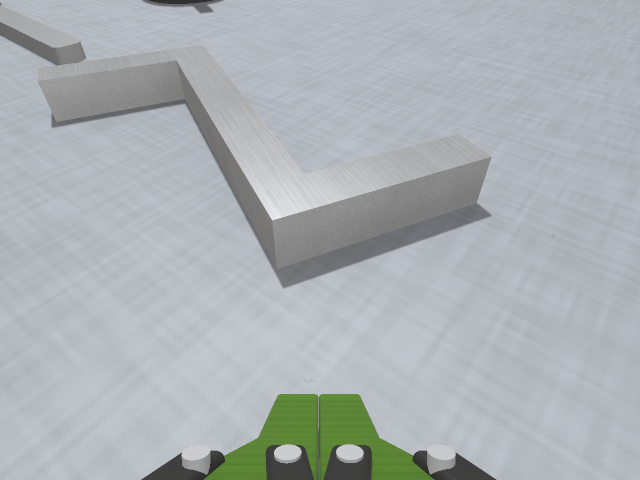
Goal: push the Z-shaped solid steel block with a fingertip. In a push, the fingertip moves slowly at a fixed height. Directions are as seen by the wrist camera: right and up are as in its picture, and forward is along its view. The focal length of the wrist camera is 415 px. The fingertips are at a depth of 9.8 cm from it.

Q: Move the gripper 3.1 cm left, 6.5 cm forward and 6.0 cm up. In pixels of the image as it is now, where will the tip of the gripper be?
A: (240, 194)

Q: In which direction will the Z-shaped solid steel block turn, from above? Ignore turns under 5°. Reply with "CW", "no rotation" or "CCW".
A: no rotation

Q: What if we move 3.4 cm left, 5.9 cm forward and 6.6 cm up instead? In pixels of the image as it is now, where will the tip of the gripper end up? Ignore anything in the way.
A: (230, 177)

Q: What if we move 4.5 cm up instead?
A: (318, 224)

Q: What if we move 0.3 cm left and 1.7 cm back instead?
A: (302, 453)
